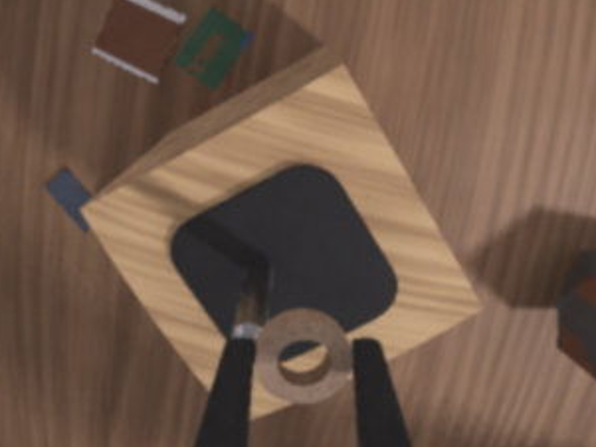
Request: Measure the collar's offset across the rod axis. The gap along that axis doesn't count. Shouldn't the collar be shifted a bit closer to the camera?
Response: No
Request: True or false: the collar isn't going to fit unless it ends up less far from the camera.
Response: False
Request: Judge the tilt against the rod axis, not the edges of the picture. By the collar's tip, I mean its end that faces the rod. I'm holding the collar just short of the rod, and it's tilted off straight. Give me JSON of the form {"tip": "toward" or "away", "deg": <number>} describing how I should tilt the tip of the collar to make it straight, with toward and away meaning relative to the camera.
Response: {"tip": "toward", "deg": 10}
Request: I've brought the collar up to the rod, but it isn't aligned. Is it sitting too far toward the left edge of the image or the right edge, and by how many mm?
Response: The right edge, 10 mm
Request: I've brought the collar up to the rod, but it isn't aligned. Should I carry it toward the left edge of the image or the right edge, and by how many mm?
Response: The left edge, 10 mm
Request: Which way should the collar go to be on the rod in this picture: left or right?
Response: left
